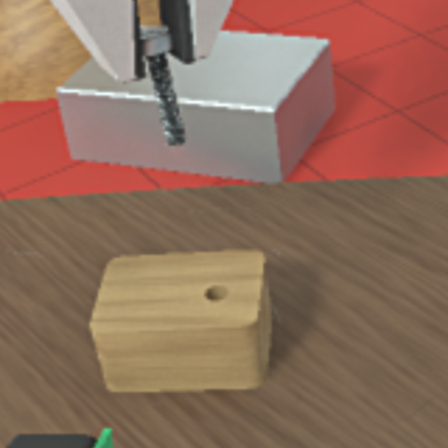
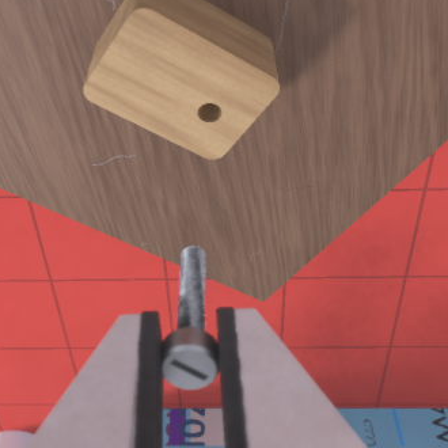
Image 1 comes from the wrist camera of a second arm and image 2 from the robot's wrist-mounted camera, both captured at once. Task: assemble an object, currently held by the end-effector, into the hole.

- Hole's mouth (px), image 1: (216, 293)
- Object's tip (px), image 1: (177, 143)
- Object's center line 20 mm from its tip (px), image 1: (152, 42)
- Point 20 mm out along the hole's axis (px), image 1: (203, 213)
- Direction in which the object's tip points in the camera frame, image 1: [0.18, 0.84, 0.52]
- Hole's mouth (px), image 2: (209, 112)
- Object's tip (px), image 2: (193, 254)
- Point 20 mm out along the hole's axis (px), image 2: (210, 179)
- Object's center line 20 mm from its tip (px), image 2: (189, 357)
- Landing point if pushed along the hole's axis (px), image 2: (196, 112)
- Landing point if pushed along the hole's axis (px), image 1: (204, 298)
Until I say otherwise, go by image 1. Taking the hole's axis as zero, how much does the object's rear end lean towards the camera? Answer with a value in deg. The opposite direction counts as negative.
-10
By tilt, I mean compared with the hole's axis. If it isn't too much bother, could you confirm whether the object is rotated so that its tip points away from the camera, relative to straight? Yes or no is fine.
No
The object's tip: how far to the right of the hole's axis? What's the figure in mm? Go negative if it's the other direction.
-2.6
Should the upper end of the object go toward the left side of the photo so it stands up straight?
No
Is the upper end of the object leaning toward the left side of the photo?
Yes
